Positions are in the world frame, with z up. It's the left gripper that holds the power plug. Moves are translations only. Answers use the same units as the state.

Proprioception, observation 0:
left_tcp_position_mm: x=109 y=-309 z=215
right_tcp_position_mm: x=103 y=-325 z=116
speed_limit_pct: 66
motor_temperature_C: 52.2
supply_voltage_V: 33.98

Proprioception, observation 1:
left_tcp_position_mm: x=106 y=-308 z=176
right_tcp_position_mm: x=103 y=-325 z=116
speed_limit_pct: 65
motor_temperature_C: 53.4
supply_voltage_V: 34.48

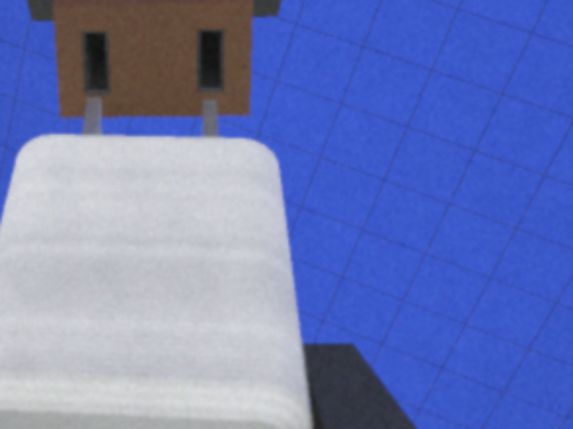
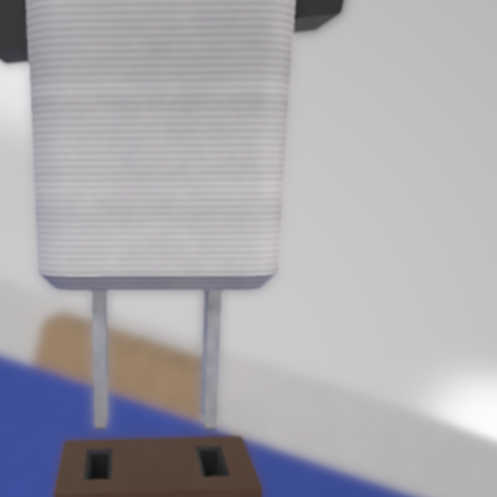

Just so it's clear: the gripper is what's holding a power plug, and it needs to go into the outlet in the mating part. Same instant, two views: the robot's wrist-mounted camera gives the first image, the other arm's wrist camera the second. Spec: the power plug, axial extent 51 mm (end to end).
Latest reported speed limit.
65%
